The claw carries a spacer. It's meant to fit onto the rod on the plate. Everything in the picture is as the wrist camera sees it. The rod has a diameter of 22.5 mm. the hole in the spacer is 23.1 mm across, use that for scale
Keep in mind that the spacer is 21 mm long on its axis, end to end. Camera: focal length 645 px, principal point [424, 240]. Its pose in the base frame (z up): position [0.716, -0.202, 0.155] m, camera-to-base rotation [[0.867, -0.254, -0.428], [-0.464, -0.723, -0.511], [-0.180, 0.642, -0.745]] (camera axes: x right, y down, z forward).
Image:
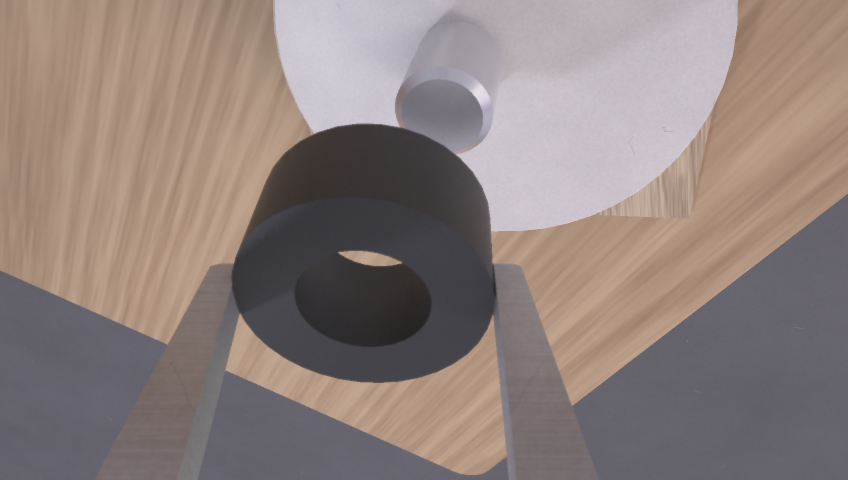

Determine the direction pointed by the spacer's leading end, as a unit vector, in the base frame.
[-0.12, 0.06, -0.99]
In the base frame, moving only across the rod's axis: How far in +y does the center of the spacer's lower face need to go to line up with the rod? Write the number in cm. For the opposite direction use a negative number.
0.13
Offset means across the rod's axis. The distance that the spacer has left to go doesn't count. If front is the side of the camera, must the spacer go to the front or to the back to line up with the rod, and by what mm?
To the front, 7.6 mm.
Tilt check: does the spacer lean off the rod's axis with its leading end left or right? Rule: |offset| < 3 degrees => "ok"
left
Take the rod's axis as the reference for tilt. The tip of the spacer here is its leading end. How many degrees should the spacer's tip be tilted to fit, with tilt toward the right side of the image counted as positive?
7°
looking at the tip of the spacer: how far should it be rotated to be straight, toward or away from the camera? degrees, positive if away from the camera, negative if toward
-2°
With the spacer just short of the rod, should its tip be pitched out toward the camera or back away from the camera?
Out toward the camera
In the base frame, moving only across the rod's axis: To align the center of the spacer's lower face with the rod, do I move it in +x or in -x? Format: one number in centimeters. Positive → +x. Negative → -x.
0.94
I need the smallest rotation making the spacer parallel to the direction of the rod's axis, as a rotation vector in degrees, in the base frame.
[-3, -7, 0]
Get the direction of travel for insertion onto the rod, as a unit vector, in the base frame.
[0.00, 0.00, -1.00]
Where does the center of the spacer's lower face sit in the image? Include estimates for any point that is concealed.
[376, 222]
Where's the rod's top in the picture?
[442, 117]
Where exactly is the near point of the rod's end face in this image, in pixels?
[454, 82]
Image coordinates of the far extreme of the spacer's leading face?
[351, 297]
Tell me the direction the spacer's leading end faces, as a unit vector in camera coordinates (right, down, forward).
[0.05, -0.65, 0.76]
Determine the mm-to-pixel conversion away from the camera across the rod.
3.9
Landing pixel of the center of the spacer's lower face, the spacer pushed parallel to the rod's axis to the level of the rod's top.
[408, 135]
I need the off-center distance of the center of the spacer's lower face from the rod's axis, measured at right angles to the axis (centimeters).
0.95
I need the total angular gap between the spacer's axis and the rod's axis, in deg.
8
